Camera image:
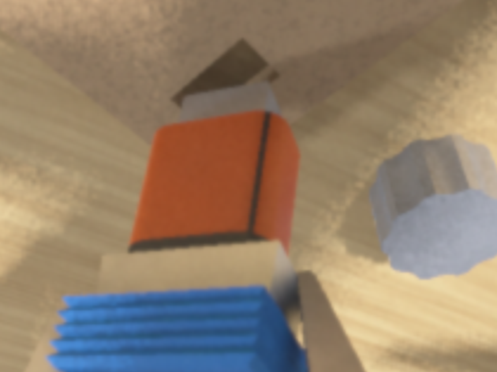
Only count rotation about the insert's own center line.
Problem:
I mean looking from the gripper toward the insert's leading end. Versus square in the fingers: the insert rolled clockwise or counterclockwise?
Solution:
counterclockwise
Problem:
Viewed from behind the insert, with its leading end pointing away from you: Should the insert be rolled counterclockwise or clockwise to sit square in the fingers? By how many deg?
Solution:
clockwise, 15°
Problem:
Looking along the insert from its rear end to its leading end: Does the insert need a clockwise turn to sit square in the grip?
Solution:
yes
